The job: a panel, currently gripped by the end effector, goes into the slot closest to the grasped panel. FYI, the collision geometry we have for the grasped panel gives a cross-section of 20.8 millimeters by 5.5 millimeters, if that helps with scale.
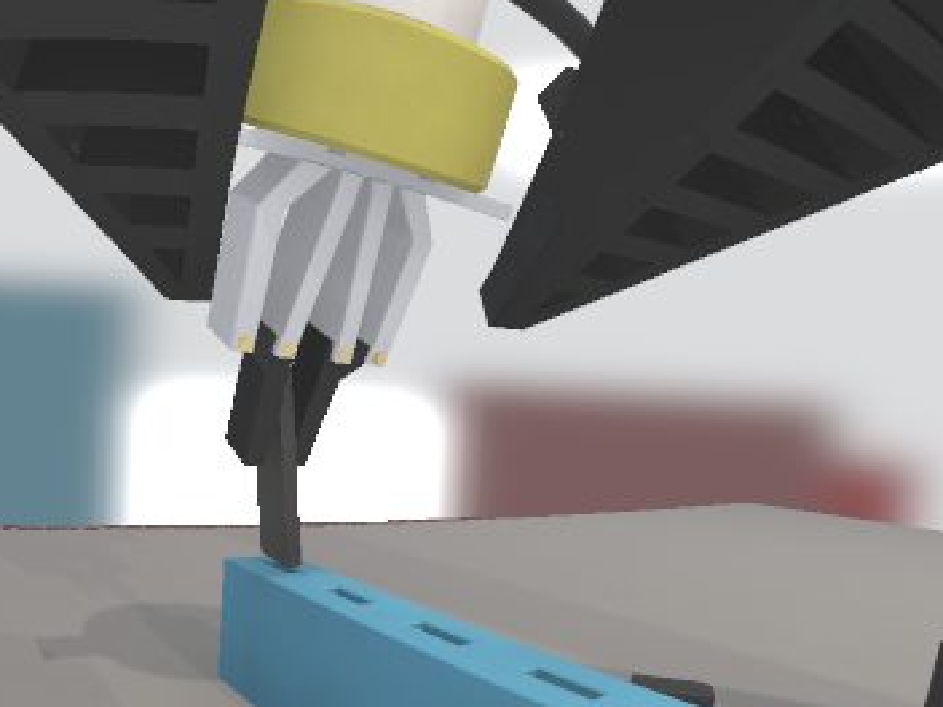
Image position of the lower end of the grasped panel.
x=280, y=558
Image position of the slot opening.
x=280, y=565
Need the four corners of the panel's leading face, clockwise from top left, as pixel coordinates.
x=260, y=552, x=273, y=549, x=301, y=565, x=288, y=569
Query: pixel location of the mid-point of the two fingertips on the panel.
x=265, y=452
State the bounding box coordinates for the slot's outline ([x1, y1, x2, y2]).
[259, 559, 302, 572]
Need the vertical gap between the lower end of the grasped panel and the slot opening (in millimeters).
3 mm
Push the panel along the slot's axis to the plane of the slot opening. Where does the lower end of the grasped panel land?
x=280, y=565
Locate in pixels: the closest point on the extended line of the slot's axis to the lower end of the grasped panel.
x=280, y=558
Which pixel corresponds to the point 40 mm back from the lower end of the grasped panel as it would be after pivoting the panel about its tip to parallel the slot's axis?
x=287, y=452
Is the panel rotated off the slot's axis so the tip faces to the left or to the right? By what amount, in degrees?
right, 6 degrees
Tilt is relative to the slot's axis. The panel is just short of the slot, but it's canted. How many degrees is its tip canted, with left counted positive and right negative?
-6°
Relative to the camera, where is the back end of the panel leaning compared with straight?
Toward the camera
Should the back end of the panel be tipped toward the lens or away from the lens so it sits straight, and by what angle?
Away from the lens, 10°
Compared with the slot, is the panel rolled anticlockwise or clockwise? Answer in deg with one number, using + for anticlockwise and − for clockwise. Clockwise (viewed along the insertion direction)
0
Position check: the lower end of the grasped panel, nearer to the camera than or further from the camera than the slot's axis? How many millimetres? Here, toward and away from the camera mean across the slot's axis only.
Can't tell exactly from this view: somewhere between 9 mm nearer and 11 mm further. A closer look or another angle would help.
